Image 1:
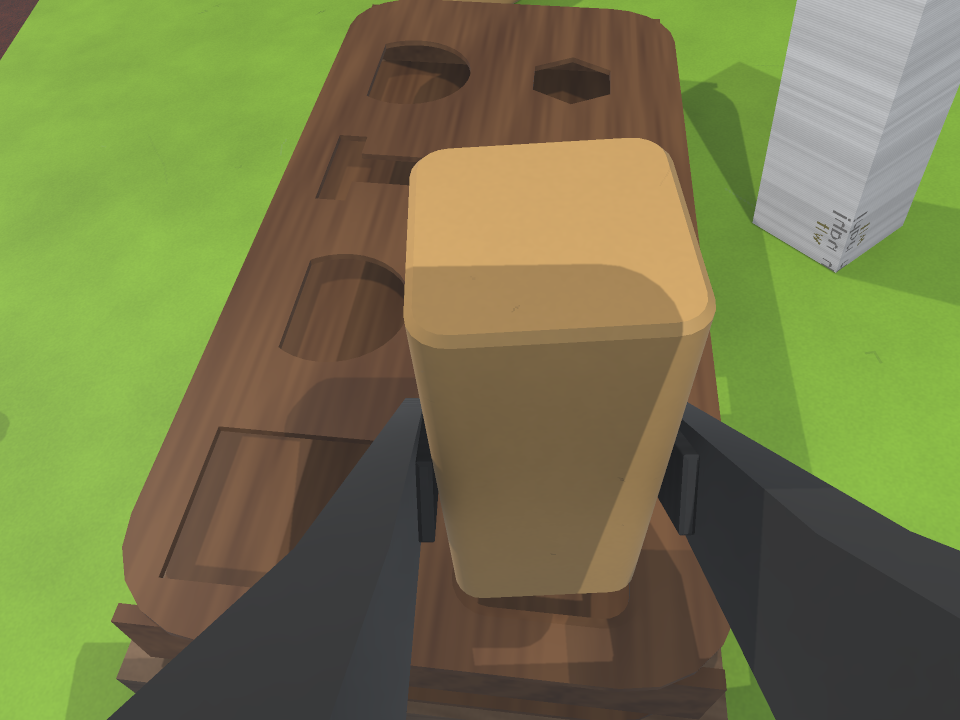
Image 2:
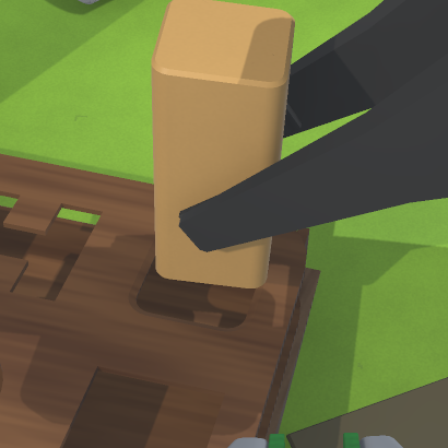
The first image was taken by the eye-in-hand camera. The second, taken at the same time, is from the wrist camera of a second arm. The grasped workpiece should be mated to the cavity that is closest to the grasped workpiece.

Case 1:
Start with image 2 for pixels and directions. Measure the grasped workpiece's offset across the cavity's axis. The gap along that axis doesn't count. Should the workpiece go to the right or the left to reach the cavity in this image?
The left

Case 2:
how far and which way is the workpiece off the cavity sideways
3.5 mm right

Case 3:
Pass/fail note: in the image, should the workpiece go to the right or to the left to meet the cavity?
To the left

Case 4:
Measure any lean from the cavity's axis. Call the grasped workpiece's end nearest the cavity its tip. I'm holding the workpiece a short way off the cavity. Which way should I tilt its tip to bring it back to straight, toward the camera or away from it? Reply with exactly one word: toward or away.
toward

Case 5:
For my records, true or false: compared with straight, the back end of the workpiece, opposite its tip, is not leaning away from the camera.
True

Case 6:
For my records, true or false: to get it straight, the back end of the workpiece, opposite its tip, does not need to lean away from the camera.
False

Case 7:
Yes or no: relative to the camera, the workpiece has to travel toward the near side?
No

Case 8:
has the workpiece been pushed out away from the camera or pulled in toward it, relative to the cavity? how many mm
pulled in toward the camera, 3.4 mm

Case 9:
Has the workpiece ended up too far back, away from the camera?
No

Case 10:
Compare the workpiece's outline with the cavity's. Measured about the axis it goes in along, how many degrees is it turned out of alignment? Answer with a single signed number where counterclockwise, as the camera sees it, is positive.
+7.8 degrees

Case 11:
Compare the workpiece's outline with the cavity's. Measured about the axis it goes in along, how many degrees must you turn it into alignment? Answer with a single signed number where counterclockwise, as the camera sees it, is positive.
-7.8 degrees

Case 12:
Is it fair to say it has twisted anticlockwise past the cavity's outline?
Yes
